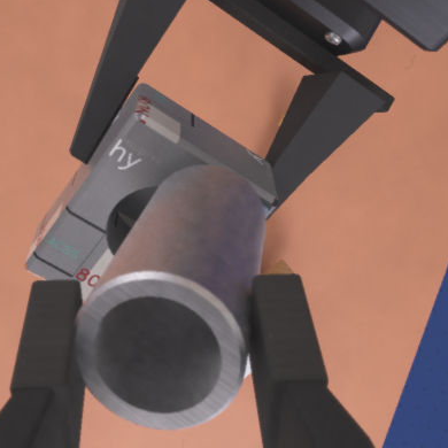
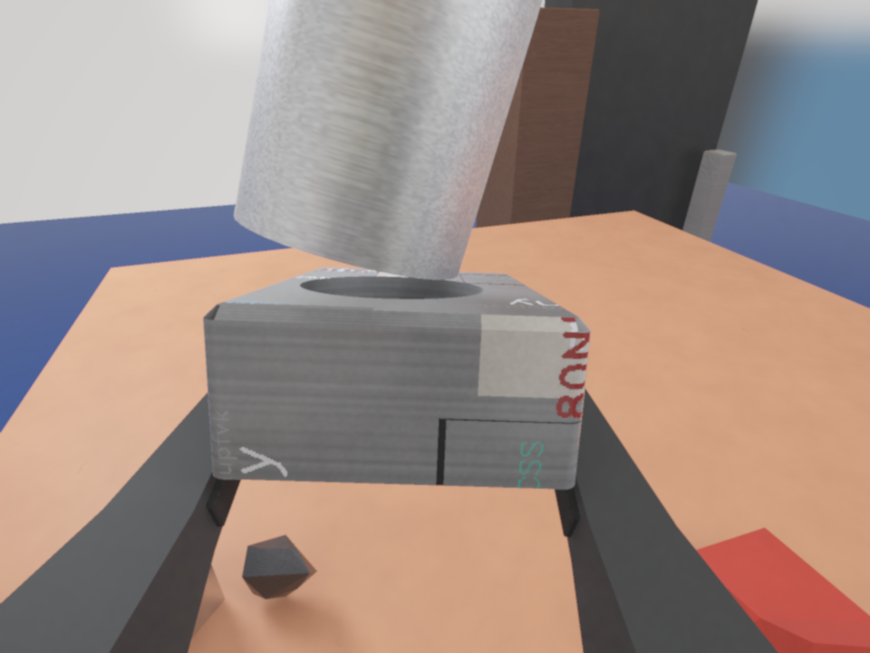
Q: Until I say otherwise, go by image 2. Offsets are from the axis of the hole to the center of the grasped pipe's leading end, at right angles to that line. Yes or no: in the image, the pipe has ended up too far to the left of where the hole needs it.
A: Yes
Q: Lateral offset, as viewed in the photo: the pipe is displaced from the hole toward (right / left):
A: Left
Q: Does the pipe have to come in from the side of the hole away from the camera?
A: No
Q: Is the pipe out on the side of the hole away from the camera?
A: No
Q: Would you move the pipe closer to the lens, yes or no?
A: No
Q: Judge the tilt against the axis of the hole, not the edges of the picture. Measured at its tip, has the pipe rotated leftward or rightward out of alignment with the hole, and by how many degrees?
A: Leftward, 13°
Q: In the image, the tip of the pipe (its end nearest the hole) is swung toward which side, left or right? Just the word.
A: left
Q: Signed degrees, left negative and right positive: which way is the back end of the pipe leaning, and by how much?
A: +13°
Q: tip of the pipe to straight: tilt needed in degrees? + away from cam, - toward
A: -7°
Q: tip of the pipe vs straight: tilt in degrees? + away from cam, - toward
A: +7°
